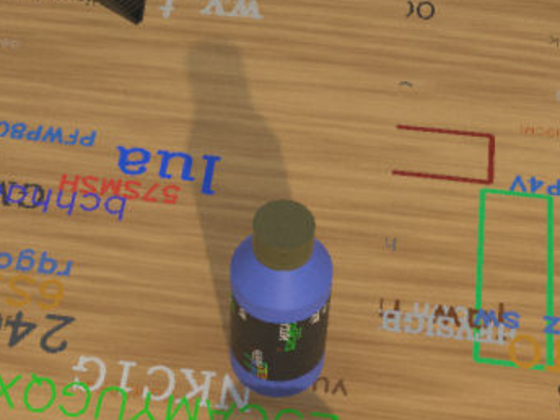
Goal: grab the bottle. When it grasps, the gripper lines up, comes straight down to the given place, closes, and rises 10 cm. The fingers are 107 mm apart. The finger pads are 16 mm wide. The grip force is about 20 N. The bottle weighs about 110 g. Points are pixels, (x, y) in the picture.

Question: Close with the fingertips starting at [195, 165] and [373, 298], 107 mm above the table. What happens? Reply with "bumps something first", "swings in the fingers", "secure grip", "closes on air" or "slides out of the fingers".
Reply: secure grip
